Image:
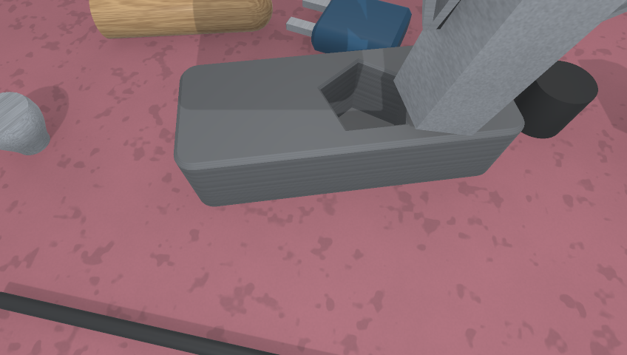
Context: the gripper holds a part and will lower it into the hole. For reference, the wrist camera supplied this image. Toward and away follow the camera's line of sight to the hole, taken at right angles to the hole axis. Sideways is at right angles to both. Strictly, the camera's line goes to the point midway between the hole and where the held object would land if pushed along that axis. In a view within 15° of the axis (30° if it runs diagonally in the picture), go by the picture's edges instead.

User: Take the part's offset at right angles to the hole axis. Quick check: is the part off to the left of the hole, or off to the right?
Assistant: It's off to the right.

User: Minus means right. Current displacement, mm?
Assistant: -25.3 mm

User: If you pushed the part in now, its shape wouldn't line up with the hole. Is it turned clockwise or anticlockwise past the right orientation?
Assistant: It's turned clockwise past it.

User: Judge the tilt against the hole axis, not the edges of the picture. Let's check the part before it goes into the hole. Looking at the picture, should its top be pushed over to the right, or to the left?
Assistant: Left
